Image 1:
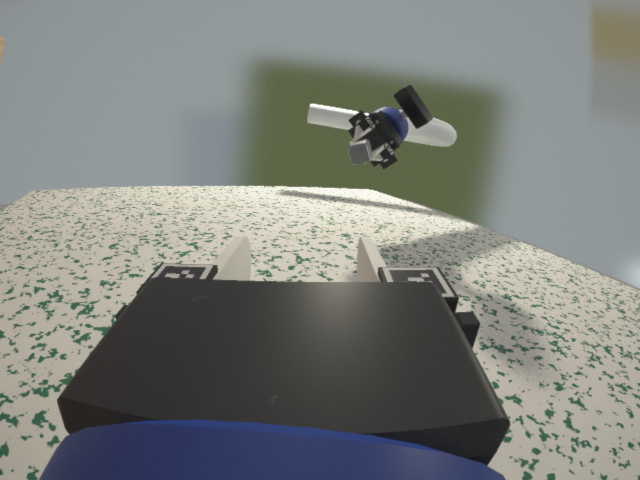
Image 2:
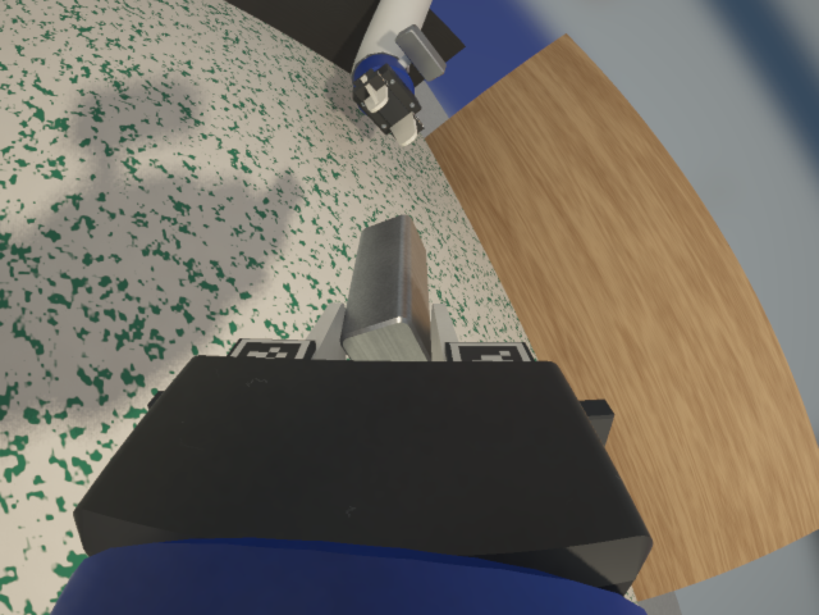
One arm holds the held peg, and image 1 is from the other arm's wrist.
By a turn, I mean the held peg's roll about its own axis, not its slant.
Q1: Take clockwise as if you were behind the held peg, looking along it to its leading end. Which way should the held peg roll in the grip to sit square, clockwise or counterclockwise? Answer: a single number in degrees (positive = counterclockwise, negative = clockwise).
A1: -22.7
